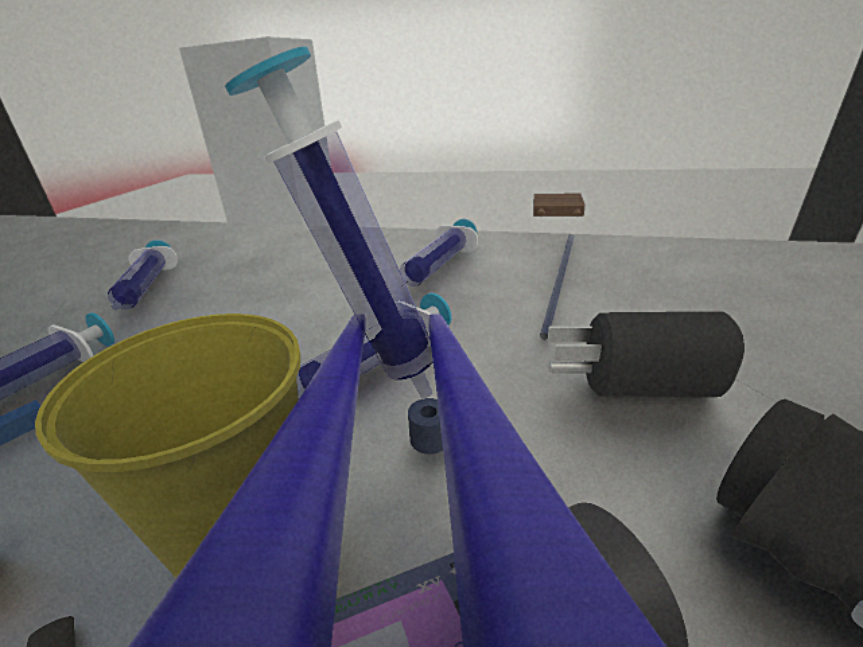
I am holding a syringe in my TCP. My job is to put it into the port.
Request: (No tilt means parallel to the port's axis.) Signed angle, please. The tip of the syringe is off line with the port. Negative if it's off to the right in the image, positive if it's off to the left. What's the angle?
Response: -19°
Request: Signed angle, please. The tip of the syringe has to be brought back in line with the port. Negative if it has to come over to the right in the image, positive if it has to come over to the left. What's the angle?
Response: 19°
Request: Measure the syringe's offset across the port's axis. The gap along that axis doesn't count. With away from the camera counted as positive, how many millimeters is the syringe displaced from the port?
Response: -9 mm
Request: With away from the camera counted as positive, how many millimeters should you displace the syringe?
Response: 9 mm
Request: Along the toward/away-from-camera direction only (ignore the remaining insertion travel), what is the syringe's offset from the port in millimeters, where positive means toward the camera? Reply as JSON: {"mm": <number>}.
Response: {"mm": 9}
